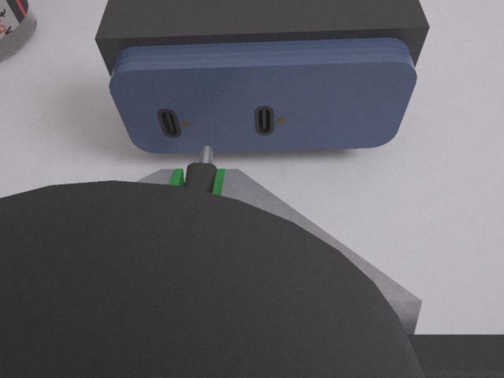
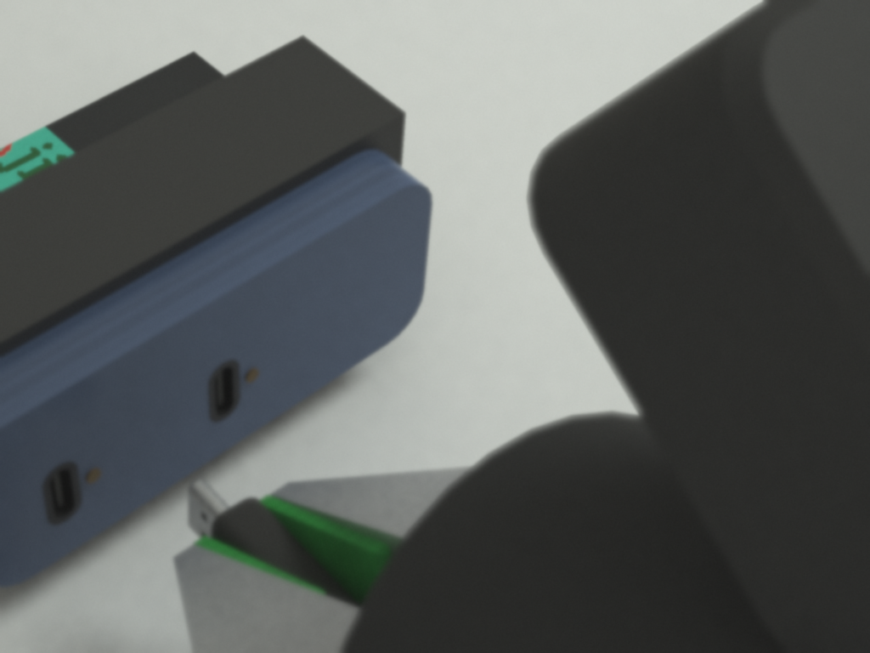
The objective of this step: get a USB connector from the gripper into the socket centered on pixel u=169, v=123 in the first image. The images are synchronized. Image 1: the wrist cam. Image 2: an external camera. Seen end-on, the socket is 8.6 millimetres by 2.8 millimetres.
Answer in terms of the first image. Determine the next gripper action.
Swing the USB connector's tail end 2.2 deg right, pivoting on its leading end. Twist it 2.3 deg counterclockwise, as seen from its tail end. Move the USB connector 10 mm left and 3 mm farther from the camera. Then push it straight in.
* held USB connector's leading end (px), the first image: (207, 156)
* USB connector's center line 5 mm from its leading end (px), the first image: (205, 173)
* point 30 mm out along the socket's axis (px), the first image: (153, 229)
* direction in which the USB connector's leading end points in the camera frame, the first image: [0.04, -0.83, 0.56]
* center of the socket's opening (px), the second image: (62, 493)
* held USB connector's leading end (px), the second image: (195, 502)
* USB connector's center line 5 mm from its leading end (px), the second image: (221, 530)
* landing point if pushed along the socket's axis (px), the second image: (135, 443)
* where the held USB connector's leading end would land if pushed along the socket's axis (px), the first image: (210, 120)
